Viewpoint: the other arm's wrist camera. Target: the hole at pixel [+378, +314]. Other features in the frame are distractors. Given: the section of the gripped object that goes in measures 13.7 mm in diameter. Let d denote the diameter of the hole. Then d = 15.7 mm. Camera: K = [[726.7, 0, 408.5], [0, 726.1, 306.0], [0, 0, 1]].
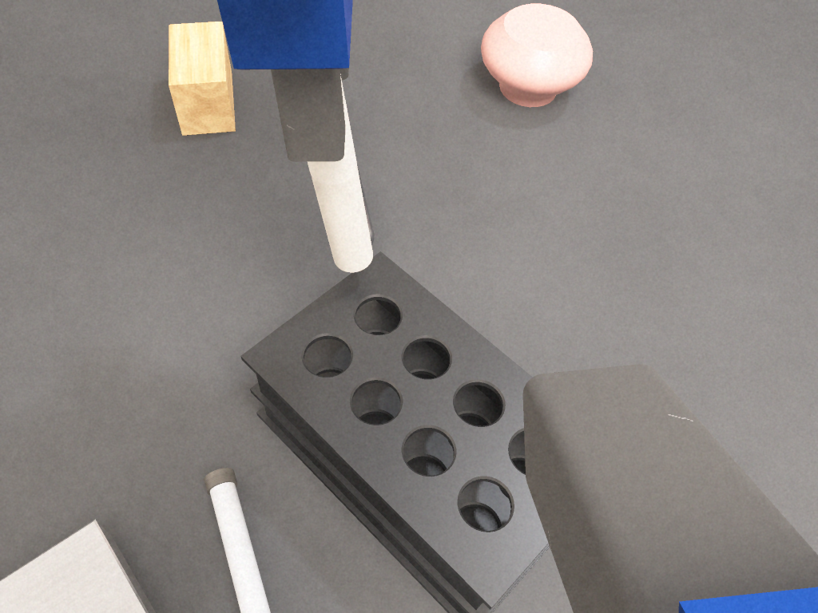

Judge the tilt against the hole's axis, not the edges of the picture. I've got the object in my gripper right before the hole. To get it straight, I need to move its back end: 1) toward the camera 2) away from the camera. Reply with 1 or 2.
2
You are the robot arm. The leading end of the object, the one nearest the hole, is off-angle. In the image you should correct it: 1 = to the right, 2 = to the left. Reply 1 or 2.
2
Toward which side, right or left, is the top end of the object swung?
left
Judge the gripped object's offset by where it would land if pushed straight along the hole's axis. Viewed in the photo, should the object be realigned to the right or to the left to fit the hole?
Right
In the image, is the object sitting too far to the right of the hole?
No
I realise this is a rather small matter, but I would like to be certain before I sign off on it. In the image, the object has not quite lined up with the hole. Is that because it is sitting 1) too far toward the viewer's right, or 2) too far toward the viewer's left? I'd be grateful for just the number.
2
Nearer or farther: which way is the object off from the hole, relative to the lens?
Farther
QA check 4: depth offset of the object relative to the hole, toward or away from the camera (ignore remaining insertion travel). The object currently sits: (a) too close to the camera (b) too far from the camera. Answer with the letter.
b
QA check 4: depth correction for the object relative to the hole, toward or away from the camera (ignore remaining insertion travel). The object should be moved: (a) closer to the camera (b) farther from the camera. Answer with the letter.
a
